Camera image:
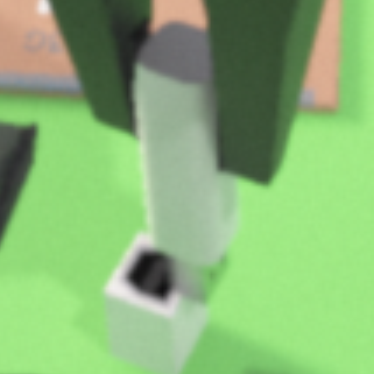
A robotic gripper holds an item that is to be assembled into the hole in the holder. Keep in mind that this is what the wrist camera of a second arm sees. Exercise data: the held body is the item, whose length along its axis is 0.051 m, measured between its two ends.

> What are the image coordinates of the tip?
(197, 278)
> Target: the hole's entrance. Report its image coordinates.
(155, 272)
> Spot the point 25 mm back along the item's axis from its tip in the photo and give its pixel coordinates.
(191, 177)
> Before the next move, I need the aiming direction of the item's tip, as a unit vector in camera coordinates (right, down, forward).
[0.00, 0.75, 0.66]
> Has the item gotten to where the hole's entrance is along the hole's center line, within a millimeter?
yes
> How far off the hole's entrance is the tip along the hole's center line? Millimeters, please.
0.3 mm
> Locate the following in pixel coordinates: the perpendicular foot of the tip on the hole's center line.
(155, 271)
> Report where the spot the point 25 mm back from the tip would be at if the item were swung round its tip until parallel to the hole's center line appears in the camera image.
(193, 173)
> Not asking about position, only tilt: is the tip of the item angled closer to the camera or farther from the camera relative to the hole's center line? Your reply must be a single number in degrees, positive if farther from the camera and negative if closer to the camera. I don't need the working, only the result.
1.5
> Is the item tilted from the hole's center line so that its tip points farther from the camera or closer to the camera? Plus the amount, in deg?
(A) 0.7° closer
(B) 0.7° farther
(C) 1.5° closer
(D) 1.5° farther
D
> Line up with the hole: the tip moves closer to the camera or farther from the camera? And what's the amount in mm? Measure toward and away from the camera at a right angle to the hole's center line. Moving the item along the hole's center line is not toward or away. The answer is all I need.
1.8 mm farther
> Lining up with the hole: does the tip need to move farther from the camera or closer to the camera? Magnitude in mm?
1.8 mm farther
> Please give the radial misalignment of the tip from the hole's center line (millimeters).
6.7
